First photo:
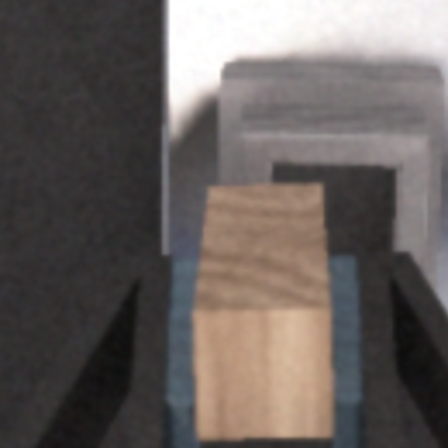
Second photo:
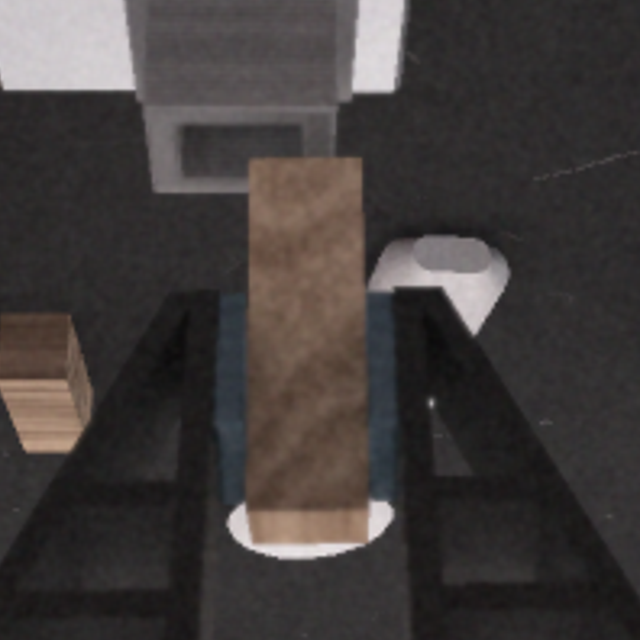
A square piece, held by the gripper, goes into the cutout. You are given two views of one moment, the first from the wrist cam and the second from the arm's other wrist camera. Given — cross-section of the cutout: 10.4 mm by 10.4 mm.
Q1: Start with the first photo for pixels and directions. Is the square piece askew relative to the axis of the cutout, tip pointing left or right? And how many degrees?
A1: 0°
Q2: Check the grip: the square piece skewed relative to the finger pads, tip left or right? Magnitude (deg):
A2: 0°
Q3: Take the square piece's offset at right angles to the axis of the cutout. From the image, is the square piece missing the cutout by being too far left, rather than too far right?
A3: Yes
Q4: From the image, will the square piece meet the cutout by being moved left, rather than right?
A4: No
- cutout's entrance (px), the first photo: [332, 226]
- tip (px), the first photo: [266, 238]
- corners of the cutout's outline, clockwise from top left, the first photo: [271, 165], [397, 167], [393, 287], [269, 285]
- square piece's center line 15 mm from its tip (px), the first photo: [265, 301]
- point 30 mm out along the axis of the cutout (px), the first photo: [344, 360]
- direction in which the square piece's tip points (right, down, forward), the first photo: [-0.01, -0.22, 0.97]
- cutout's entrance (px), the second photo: [241, 155]
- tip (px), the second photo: [306, 182]
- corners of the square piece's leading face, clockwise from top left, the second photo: [249, 158], [361, 156], [361, 205], [254, 207]
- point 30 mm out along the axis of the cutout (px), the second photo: [236, 501]
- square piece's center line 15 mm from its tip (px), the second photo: [307, 350]
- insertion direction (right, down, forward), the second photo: [-0.01, -0.88, 0.48]
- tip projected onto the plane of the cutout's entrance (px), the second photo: [306, 153]
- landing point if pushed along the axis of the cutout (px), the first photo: [266, 228]
